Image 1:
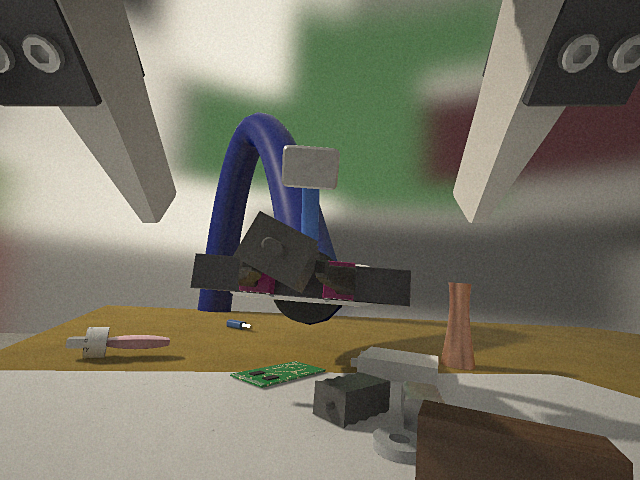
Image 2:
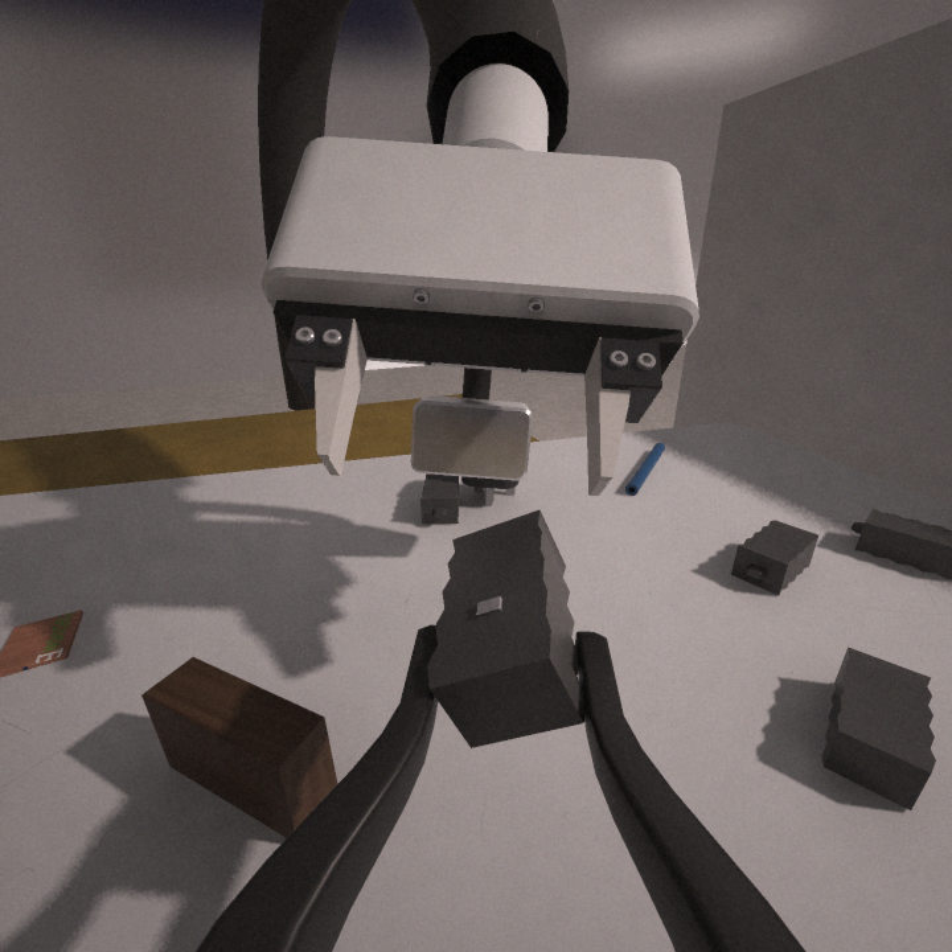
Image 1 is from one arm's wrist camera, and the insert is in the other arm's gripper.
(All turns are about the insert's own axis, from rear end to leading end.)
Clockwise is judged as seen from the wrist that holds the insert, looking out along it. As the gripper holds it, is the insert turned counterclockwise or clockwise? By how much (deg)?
counterclockwise, 24 degrees
